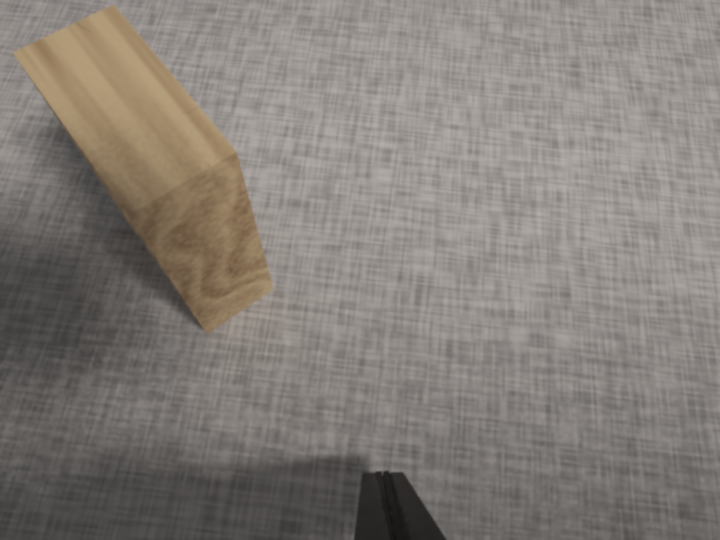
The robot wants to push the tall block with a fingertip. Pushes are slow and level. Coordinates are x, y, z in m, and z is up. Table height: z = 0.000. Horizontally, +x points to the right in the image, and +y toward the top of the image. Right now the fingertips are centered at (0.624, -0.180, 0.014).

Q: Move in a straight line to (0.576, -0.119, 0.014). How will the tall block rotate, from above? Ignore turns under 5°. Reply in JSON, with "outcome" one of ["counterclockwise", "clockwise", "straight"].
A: {"outcome": "straight"}

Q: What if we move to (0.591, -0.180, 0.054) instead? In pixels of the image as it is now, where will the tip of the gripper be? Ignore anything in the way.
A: (206, 478)

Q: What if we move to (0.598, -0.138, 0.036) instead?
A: (274, 295)

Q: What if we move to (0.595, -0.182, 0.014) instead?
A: (258, 502)
